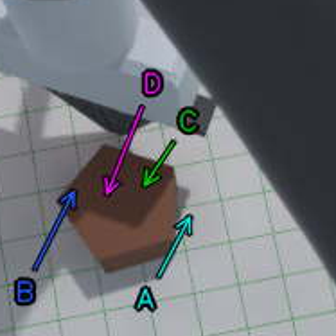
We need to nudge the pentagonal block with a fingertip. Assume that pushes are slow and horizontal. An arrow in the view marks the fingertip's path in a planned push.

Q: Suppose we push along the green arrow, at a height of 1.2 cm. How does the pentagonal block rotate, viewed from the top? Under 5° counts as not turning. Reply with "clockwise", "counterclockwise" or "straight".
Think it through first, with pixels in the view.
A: The push goes from (173, 142) to (145, 185).
In the view, it goes mostly down.
The center of mass is at (124, 210).
The push's line passes through the center of mass.
Pushing down, through the center of mass, slides it with almost no turn.
Answer: straight
